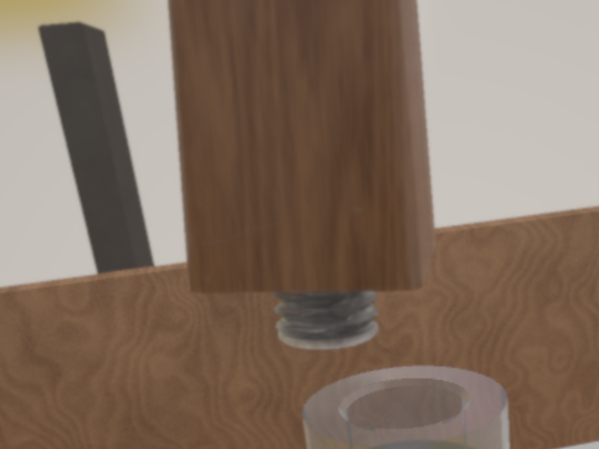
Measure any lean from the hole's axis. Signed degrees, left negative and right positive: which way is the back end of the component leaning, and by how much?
+3°

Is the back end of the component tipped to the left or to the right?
right

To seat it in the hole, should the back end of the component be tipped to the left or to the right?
left

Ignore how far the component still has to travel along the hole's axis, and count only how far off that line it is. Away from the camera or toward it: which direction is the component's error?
Away from the camera.

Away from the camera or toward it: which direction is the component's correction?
Toward the camera.

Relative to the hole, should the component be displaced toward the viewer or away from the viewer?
Toward the viewer

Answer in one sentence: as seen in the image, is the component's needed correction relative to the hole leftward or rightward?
Its needed correction is rightward.

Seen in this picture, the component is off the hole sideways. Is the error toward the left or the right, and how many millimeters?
Toward the left, 10.1 mm
